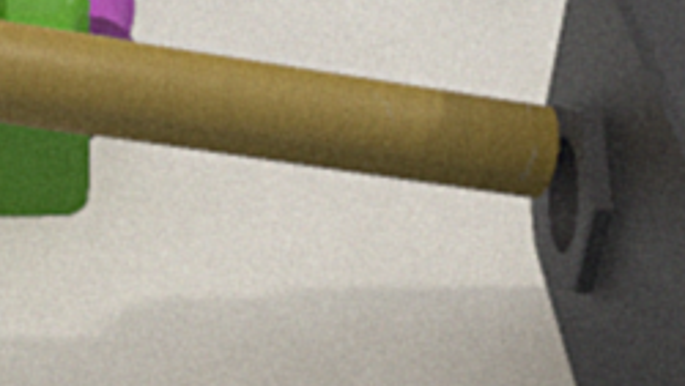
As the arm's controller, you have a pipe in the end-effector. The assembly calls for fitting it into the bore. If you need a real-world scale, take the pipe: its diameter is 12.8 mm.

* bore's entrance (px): (562, 194)
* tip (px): (540, 152)
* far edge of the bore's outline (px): (547, 193)
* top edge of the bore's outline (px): (563, 135)
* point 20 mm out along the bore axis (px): (411, 191)
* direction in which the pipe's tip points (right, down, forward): [0.97, 0.15, 0.19]
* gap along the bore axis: 1.1 mm
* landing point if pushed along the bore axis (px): (548, 152)
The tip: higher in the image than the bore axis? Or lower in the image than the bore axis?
higher
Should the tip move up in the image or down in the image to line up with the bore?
down
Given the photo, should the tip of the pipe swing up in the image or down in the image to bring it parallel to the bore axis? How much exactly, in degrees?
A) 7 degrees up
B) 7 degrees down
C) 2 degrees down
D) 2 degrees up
A
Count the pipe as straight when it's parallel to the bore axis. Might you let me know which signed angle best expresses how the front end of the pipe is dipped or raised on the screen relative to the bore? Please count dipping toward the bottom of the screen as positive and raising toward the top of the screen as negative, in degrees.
+7°
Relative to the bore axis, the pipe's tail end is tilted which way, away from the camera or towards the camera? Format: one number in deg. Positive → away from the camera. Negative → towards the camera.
-5
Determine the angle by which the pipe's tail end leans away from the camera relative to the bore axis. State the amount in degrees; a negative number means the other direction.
-5
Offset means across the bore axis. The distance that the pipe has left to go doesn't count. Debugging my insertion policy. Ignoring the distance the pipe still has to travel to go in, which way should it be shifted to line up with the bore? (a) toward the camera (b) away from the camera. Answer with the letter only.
a
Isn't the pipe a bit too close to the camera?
No
